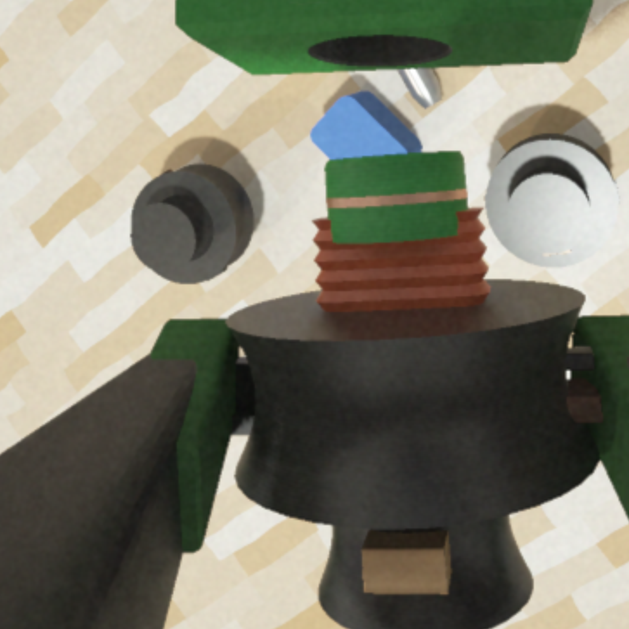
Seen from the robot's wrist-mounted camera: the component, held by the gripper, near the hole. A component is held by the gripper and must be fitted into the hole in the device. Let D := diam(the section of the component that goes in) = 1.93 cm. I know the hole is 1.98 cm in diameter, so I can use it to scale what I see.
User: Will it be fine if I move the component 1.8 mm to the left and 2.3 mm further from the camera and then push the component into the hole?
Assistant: No. Tilt the component's back end 4° to the left and 4° nearer to the camera, pivoting on its tip. Then make that move, and push it straight in.
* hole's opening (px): (379, 52)
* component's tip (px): (393, 155)
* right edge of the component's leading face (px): (459, 150)
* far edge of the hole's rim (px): (380, 66)
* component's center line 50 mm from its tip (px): (421, 532)
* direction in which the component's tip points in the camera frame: [-0.07, -0.99, 0.08]
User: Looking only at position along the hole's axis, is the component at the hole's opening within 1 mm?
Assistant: no
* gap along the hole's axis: 15.1 mm
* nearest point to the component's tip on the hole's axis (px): (380, 157)
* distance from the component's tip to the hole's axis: 2.9 mm
